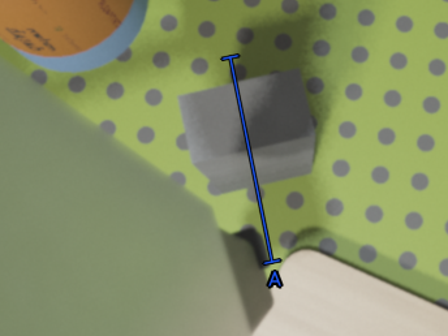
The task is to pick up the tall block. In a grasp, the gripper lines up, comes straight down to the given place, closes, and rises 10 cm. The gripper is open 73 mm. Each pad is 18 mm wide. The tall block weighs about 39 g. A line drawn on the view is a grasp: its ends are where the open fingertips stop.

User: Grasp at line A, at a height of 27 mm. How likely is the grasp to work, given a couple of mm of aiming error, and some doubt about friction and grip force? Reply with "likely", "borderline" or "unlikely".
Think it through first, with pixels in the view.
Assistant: Open fingertips: (230, 57) and (272, 261)
Way in: clear.
The fingers overlap it by 33 mm from their tips.
Width at the pads: 19 mm
Once gripped, the pads press on it head-on.
Weight: about 39 g
Center of mass: (255, 141), 3 mm horizontally from the middle of where it's gripped
The pads can hold that.
Answer: likely
